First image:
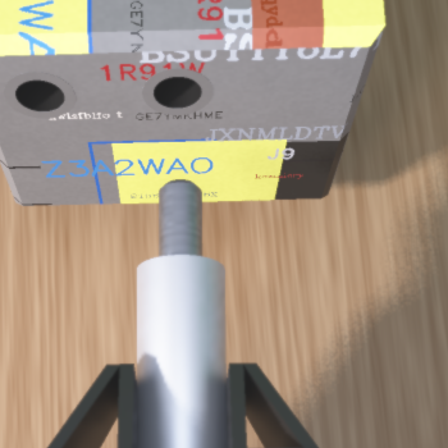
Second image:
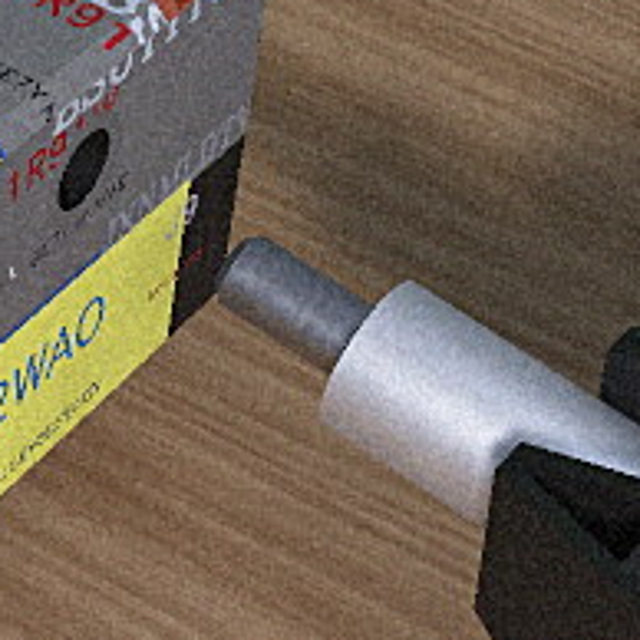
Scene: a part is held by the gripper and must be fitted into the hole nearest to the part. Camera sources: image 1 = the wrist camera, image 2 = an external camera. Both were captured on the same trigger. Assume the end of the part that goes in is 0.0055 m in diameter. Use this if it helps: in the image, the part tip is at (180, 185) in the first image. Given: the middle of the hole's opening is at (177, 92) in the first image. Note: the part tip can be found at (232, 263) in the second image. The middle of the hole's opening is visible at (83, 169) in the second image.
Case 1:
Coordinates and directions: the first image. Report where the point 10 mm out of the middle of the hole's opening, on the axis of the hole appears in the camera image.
(179, 163)
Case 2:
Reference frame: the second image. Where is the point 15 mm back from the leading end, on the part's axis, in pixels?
(418, 384)
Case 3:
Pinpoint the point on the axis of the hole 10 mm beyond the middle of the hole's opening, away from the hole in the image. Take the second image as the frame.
(205, 233)
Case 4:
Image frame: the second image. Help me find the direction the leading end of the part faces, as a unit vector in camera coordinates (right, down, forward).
[-0.78, -0.50, 0.37]
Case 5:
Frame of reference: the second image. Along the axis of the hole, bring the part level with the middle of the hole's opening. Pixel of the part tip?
(82, 184)
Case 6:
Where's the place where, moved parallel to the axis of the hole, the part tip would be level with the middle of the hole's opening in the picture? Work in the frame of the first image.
(177, 99)
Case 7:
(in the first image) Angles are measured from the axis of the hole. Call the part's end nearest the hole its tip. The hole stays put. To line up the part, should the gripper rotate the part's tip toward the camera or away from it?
Rotate the tip 6° away from the camera.
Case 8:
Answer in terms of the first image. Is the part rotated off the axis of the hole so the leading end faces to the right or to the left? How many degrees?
1° right
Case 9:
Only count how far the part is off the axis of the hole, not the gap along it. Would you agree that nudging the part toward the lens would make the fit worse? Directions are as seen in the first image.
No
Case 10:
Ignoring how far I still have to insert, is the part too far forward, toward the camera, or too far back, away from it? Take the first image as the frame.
It's too far back.
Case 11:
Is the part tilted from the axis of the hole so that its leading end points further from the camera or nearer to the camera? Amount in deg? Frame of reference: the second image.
4° nearer
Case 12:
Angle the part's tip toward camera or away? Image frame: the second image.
away
